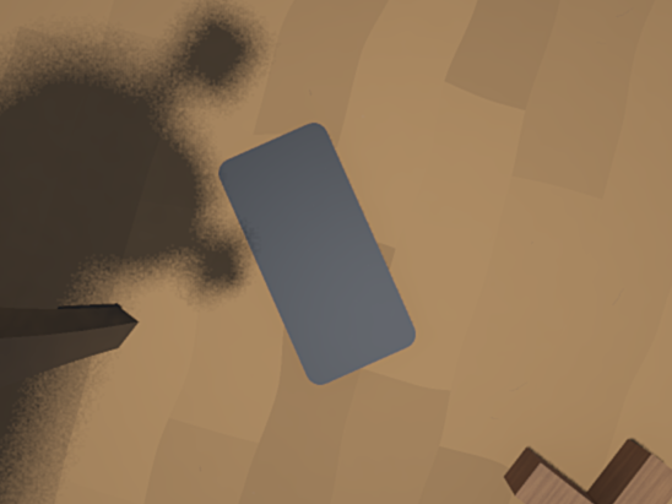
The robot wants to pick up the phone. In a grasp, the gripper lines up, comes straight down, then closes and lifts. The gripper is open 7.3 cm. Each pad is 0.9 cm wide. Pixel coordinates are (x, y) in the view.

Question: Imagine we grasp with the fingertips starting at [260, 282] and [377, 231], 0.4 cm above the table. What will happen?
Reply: It's held firmly, and lifts cleanly.
